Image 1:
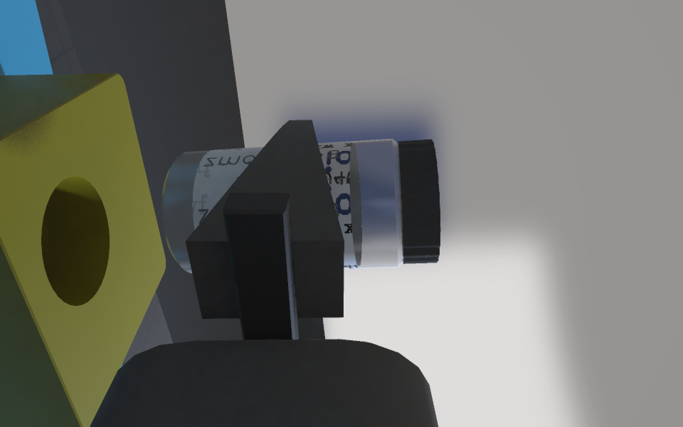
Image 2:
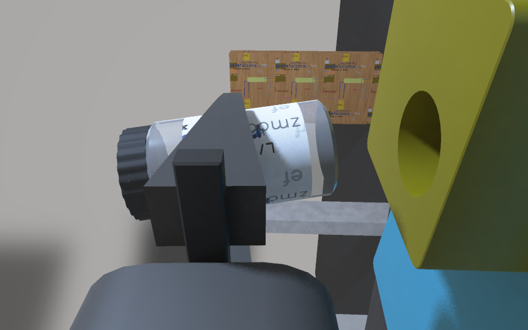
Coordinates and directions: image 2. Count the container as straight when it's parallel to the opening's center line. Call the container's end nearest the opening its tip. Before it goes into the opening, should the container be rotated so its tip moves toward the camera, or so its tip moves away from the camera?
It should be rotated so its tip moves toward the camera.

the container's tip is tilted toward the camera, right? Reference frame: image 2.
no

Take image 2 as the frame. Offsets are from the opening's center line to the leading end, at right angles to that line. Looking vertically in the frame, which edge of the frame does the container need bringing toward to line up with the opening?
The top edge

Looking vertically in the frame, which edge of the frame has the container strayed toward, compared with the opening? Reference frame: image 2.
The bottom edge

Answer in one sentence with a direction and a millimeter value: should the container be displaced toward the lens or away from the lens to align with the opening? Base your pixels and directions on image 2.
It should be displaced 9.1 mm toward the lens.

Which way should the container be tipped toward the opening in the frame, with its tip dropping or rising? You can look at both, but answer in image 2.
dropping
